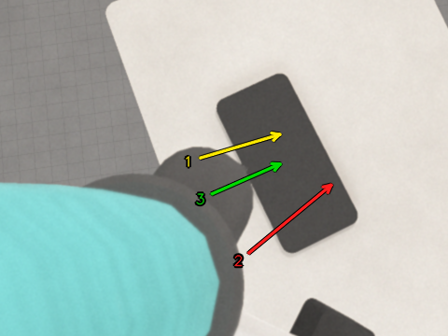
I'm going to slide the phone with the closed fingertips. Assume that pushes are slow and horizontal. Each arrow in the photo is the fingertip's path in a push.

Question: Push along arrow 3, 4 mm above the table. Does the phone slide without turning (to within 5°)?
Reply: Yes.
